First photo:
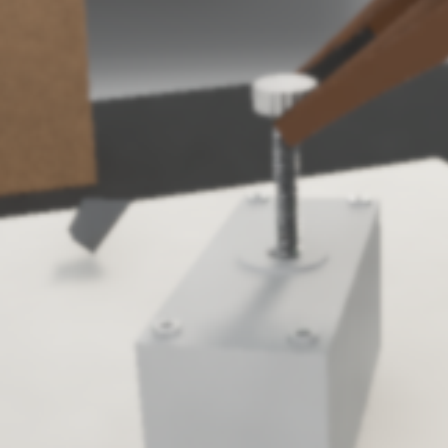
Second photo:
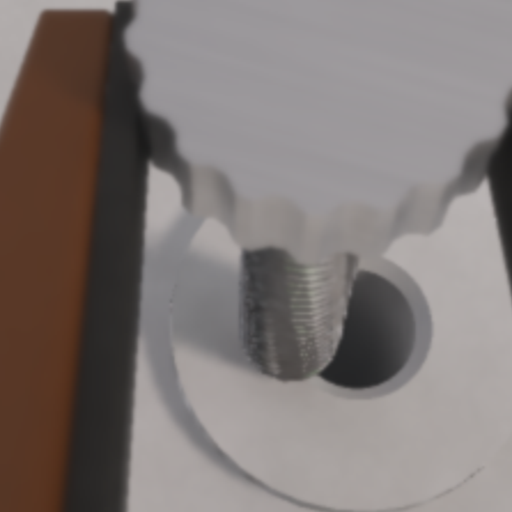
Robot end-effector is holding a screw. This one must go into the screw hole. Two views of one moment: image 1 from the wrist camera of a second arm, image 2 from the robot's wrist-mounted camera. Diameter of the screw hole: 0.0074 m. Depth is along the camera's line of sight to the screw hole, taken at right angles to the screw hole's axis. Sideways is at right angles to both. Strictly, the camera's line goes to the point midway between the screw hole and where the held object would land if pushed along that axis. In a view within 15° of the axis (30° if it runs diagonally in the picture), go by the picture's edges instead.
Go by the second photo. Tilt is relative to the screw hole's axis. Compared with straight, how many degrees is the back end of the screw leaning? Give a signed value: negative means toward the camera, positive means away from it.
-2°
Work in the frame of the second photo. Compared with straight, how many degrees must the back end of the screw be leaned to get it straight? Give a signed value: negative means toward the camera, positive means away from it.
+2°
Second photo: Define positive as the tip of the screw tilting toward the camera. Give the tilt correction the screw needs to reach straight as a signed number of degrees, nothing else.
2
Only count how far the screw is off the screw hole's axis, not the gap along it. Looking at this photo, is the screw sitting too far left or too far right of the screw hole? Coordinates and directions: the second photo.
It's sitting too far left.
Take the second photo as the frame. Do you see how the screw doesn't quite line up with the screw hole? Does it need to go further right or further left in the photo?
It needs to go further right.
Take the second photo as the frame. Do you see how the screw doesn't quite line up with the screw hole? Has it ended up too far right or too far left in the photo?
It's ended up too far left.
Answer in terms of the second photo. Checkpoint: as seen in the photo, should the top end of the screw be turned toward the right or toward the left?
right
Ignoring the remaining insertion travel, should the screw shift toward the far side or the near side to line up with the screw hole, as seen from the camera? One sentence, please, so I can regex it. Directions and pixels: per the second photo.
It should shift toward the far side.
